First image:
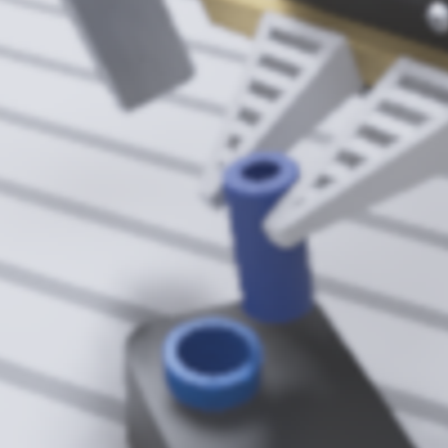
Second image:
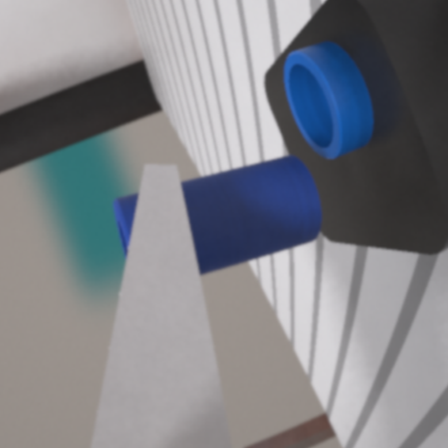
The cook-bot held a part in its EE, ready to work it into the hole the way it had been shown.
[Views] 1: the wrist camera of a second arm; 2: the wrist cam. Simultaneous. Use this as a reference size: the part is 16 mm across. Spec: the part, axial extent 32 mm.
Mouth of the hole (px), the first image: (213, 350)
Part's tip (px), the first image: (278, 299)
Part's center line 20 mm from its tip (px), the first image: (267, 220)
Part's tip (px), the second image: (298, 198)
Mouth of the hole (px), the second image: (310, 106)
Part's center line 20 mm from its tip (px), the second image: (193, 227)
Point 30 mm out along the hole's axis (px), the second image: (158, 162)
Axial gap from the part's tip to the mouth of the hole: 9 mm
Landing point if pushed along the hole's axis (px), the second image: (341, 181)
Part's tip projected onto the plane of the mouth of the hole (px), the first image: (276, 331)
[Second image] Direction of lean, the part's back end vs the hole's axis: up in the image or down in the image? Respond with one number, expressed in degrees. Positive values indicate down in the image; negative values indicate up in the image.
-7
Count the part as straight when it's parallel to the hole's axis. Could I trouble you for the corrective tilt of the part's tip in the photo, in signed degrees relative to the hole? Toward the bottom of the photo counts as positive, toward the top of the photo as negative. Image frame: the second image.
-7°
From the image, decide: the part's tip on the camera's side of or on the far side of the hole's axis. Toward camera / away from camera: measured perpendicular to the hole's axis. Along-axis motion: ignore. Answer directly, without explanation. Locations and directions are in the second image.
Camera's side
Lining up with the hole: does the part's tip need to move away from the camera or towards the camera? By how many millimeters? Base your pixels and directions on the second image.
1 mm away
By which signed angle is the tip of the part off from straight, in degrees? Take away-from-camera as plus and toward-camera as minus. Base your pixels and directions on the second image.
+7°
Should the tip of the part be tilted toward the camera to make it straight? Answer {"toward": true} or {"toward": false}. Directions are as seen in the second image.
{"toward": true}
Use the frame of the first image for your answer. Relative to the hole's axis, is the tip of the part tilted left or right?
Right
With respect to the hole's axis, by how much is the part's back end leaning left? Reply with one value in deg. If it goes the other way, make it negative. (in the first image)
9
